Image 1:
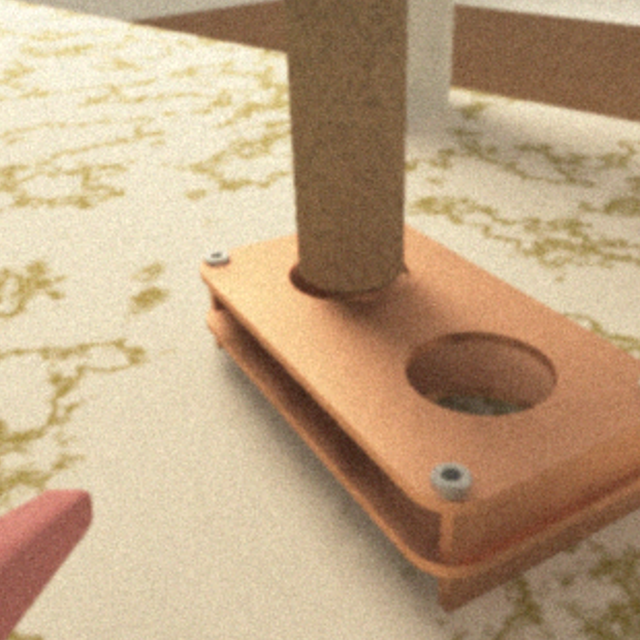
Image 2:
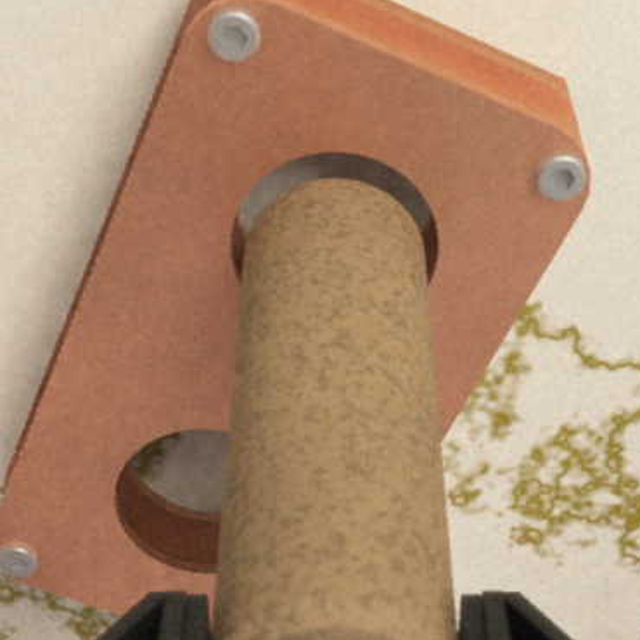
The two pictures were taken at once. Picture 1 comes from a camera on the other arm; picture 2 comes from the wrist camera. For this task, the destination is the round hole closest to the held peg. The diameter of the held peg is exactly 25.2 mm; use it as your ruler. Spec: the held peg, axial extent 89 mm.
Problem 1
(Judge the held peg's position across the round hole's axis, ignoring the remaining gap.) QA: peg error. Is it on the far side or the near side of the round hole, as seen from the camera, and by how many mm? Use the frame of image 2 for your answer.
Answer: Far side, 1 mm
